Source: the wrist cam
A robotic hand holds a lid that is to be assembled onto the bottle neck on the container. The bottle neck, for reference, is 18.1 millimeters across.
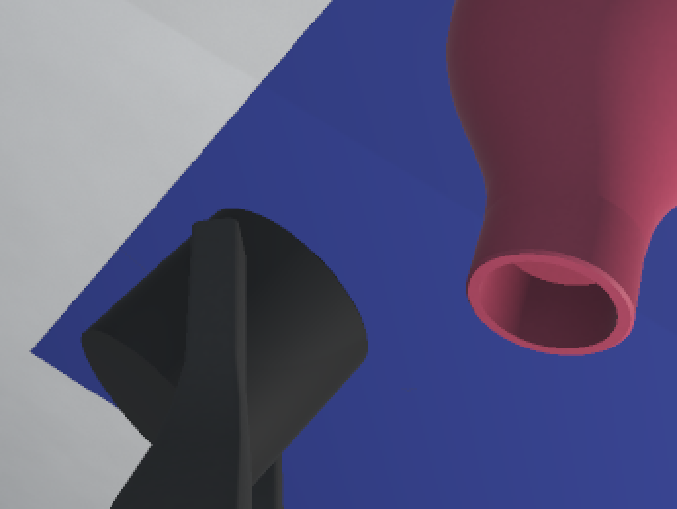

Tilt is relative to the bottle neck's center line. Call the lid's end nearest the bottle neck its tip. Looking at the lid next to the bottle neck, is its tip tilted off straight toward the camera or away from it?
Its tip is tilted off toward the camera.
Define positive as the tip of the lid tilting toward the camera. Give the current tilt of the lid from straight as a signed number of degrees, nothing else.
5
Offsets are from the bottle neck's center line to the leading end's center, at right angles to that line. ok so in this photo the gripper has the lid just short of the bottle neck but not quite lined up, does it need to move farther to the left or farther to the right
farther to the right
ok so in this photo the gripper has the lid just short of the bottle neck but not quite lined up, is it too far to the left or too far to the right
too far to the left
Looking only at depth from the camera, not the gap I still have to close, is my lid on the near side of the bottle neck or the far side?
It's on the far side.
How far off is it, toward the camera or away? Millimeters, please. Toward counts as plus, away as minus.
-4.7 mm
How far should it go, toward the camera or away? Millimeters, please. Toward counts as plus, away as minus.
+4.7 mm
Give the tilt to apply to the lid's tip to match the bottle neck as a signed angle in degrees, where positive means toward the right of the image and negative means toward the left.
-20°
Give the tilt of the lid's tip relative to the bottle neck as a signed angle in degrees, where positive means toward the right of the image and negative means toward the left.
+20°
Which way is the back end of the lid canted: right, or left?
It's canted left.
